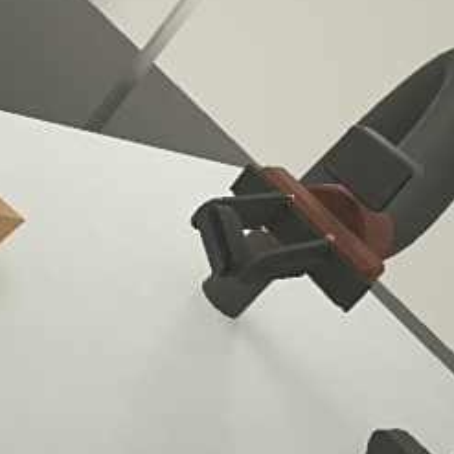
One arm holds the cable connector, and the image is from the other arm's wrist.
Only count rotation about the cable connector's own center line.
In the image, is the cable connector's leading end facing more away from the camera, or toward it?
toward
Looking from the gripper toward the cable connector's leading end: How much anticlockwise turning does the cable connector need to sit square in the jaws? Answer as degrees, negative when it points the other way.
-25
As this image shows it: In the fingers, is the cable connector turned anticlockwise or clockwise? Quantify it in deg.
clockwise, 25 degrees
